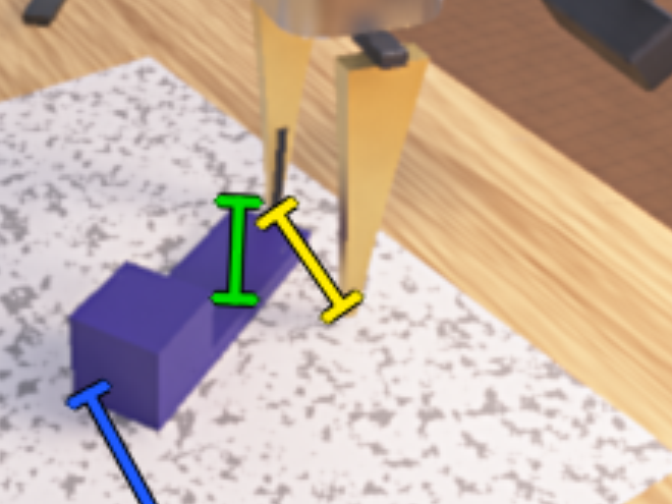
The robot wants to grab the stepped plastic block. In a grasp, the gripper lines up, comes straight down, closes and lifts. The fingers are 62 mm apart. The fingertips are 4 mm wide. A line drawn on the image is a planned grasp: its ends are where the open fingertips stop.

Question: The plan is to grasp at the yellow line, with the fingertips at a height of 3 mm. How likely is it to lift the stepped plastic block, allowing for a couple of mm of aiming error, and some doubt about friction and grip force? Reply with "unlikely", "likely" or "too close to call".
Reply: unlikely
